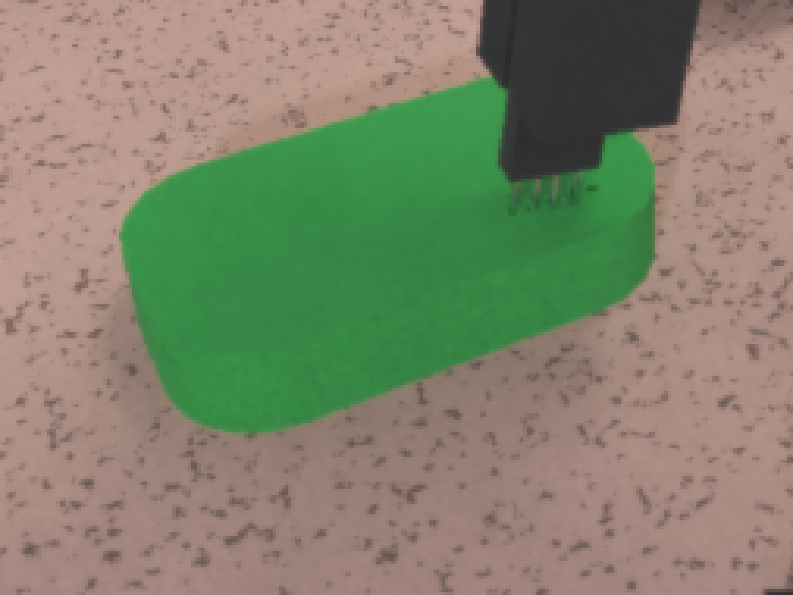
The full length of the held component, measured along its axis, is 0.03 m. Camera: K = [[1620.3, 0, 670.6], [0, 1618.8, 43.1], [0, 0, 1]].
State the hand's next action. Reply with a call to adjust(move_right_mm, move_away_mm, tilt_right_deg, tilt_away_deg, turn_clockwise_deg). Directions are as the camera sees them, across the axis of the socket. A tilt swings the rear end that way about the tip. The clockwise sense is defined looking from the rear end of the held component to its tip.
adjust(2.3, 2.9, -9, -4, -3)

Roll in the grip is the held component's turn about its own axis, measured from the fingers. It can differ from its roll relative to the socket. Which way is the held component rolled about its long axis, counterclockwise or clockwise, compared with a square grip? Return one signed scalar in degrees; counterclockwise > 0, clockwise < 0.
0

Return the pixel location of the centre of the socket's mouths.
(562, 196)

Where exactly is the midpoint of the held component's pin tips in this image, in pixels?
(542, 208)

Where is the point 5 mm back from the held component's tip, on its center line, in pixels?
(548, 172)

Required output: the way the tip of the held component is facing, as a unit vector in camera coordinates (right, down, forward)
[-0.16, 0.86, 0.49]

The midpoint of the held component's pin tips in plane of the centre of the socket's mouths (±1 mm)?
Yes

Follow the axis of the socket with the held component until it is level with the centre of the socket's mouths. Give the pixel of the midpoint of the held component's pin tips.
(542, 214)
